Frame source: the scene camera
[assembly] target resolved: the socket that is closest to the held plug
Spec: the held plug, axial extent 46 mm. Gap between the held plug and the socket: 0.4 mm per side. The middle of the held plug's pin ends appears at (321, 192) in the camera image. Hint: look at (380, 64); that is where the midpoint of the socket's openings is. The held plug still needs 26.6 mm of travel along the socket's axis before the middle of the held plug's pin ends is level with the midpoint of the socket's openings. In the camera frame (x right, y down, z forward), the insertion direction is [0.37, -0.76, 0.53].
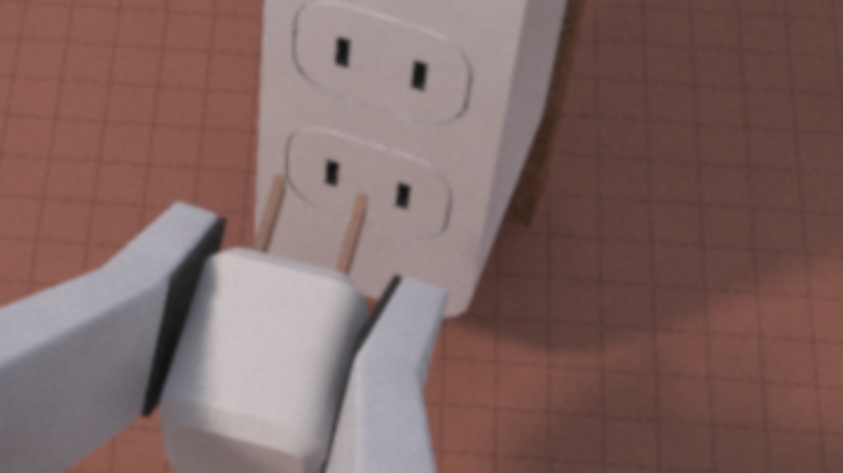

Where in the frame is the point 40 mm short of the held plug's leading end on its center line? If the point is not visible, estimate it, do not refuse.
(249, 431)

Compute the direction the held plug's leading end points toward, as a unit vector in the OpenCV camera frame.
[0.28, -0.85, 0.44]

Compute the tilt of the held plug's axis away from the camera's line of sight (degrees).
63°

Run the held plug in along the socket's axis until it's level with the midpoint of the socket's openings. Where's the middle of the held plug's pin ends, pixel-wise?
(379, 64)

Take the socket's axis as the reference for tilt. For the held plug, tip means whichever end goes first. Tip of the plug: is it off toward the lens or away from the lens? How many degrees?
Toward the lens, 6°

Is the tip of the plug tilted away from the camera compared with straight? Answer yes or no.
no

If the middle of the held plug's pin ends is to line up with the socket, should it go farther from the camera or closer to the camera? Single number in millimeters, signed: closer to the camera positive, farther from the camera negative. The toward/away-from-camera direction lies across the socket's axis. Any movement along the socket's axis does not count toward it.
+0.2
